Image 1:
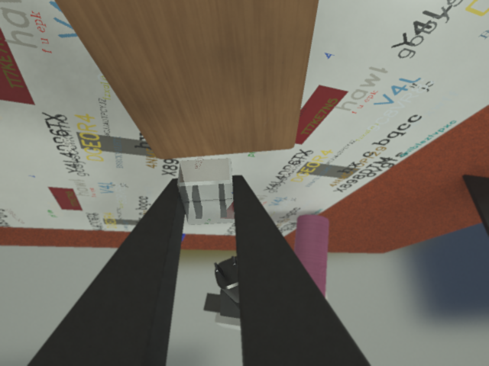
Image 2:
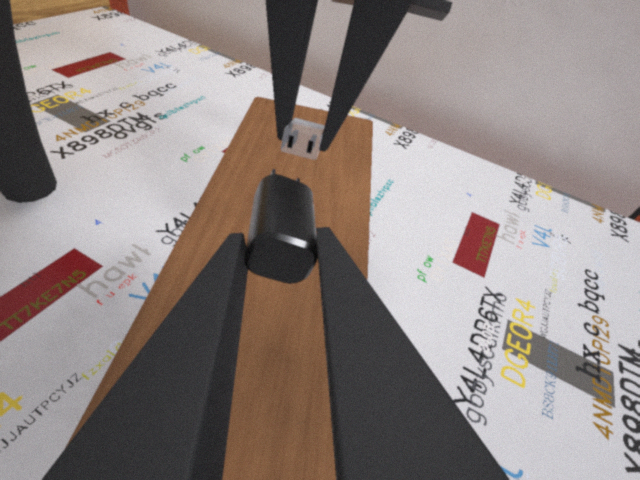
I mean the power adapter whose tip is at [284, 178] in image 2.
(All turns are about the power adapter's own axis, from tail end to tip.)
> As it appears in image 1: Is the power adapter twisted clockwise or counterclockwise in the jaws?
counterclockwise
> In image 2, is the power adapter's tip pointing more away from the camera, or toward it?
away
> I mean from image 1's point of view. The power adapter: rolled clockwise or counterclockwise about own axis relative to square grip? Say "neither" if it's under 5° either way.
counterclockwise
